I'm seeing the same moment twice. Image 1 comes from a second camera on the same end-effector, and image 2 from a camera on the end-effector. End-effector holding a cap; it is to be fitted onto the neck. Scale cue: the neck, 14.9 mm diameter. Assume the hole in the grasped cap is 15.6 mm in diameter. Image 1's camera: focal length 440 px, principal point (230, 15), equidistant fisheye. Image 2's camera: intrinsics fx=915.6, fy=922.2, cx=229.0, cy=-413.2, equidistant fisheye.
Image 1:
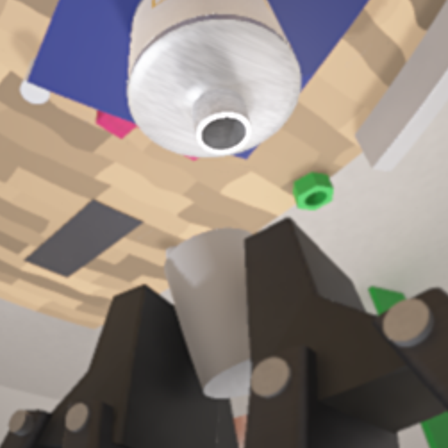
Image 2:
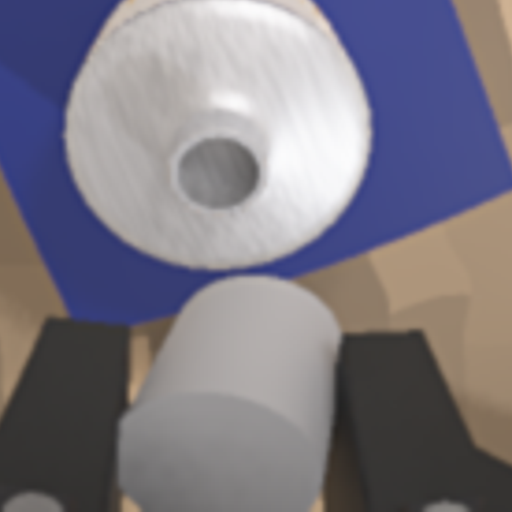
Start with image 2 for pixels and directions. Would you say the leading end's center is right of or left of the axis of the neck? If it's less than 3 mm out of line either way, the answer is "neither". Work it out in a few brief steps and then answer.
Leading end at (258, 343), neck at (218, 173)
Gap along the axis ≈ 38.1 mm
Pushed straight on, it lands at (246, 215)
Its miss has a component of 26.1 px right
Scale that way ≈ 6.74 px/mm
Offset = 26.1 / 6.74 = 3.9 mm
Final answer: right
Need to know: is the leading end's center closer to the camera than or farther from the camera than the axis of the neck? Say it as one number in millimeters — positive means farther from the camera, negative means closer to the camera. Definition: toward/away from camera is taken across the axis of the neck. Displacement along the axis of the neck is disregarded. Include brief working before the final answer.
Image 2: leading end at (258, 343), neck at (218, 173)
Image 1: leading end at (211, 258), neck at (224, 134)
Let g be the gap along the axis, d the offset away from image 2's camera, and s the offset to the right in image 2
s ≈ 3.9 mm
In image 2 it looks 21.0 mm out along the axis: 0.37 g + 0.93 d - 0.03 s = 21.0
In image 1 it looks 23.6 mm out along the axis: 0.7 g - 0.6 d + 0.39 s = 23.6
Solving: g = 38.0 mm, d = 7.6 mm
Final answer: 7.6
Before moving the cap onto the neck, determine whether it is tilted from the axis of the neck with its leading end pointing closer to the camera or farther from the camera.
farther
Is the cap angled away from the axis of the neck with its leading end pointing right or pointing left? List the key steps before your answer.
Leading end at (258, 343)
20 mm back along its center line: (226, 437)
If it were straight, that would be at (267, 445)
The difference has a component of 40.7 px left
At about 10.87 px/mm, that's 40.7 / 10.87 = 3.7 mm
Its rear end leans asin(3.7 / 20) = 11° that way, so its leading end points right
Final answer: right
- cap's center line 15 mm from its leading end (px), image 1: (238, 322)
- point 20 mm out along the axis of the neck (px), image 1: (236, 193)
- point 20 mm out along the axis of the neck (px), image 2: (219, 228)
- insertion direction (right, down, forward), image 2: [-0.02, 0.25, 0.97]
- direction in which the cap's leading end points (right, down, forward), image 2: [0.17, 0.29, 0.94]
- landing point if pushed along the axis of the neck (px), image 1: (193, 128)
